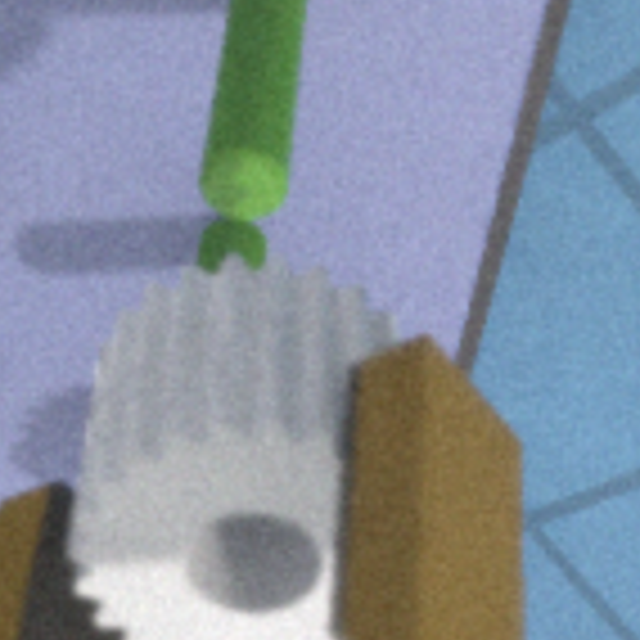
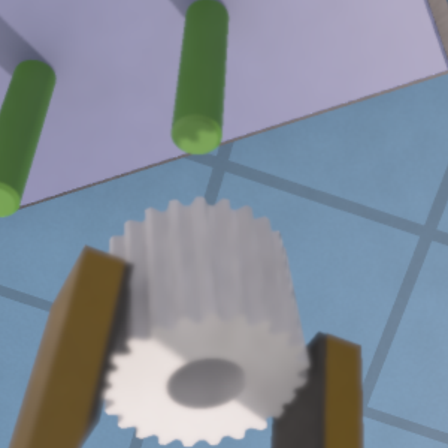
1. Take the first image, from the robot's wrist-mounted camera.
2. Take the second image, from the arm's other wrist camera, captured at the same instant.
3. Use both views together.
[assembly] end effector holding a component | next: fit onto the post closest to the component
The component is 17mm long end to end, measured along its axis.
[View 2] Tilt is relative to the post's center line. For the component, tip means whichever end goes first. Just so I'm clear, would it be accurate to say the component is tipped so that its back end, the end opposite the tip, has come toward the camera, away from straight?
Yes
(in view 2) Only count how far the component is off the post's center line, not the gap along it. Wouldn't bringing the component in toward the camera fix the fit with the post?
Yes
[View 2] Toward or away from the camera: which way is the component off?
Away from the camera
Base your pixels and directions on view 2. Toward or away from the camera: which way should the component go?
Toward the camera
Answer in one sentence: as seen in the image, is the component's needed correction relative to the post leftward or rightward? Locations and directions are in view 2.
Its needed correction is leftward.
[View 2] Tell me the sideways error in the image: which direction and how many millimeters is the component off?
Right, 1.2 mm
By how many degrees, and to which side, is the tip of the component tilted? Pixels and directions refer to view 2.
7° to the left
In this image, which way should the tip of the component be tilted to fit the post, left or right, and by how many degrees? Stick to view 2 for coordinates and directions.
Right, 7 degrees
